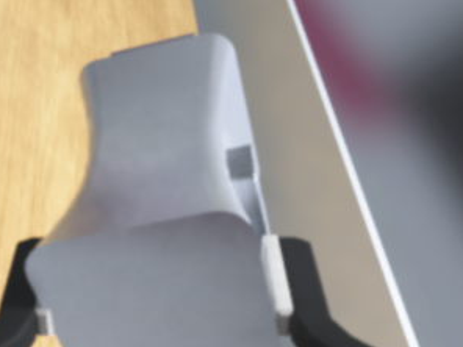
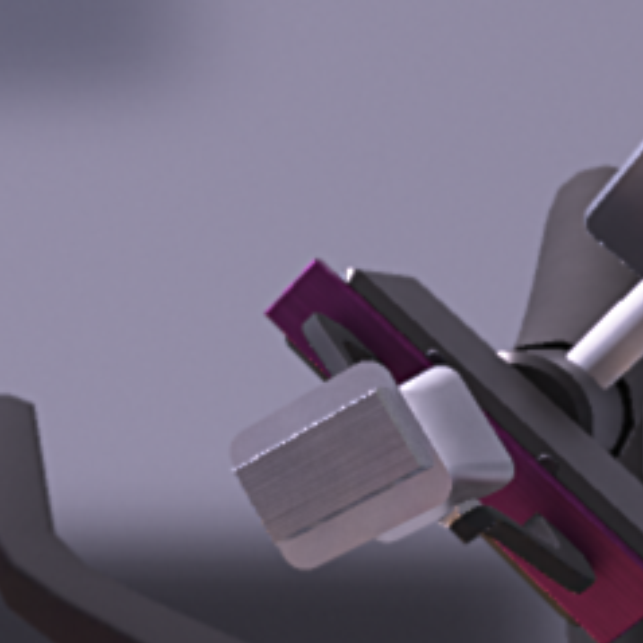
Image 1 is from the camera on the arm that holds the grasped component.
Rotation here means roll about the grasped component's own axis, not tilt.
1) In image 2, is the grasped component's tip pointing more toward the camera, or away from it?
Toward
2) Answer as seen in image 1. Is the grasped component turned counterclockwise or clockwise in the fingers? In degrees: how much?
14.5° counterclockwise
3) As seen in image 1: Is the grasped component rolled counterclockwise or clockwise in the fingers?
Counterclockwise
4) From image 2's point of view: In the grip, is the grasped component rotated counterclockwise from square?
No
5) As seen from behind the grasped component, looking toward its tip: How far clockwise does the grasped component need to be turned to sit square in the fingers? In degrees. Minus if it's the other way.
14.5
